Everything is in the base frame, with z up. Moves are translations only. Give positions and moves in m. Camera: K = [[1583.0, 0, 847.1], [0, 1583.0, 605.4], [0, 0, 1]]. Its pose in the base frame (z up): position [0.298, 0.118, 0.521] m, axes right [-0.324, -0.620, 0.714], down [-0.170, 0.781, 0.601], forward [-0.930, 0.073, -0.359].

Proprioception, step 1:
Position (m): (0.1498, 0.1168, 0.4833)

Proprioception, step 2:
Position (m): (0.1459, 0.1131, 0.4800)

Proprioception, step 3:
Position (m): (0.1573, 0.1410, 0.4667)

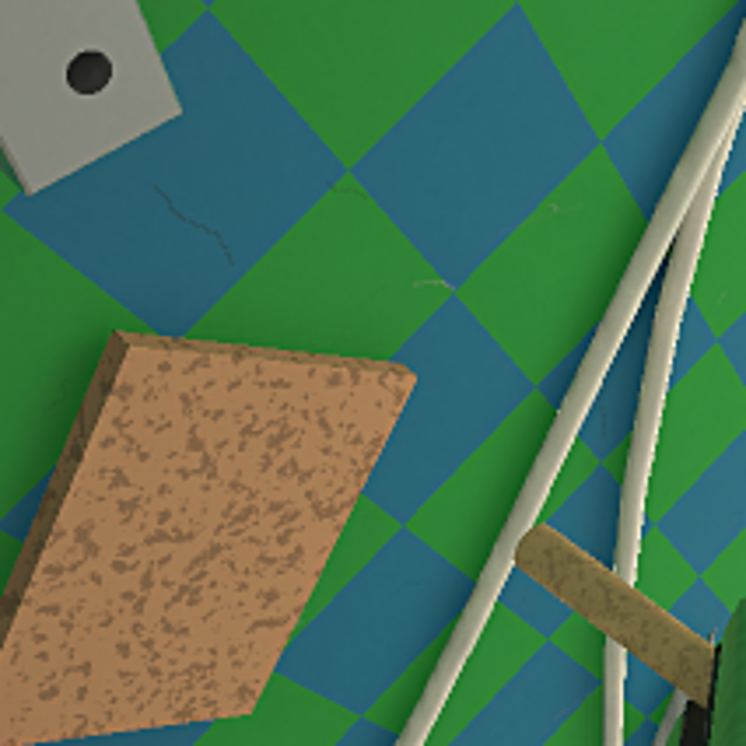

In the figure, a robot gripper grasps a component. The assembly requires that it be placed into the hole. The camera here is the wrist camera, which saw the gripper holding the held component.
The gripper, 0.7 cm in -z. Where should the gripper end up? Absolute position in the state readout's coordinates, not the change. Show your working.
Now at (0.1573, 0.1410, 0.4667)
Move by (0.0000, 0.0000, -0.0070)
x: 0.1573 + 0.0000 = 0.1573
y: 0.1410 + 0.0000 = 0.1410
z: 0.4667 - 0.0070 = 0.4597
=> (0.1573, 0.1410, 0.4597)

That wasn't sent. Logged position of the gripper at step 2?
(0.1459, 0.1131, 0.4800)

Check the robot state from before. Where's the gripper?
(0.1573, 0.1410, 0.4667)
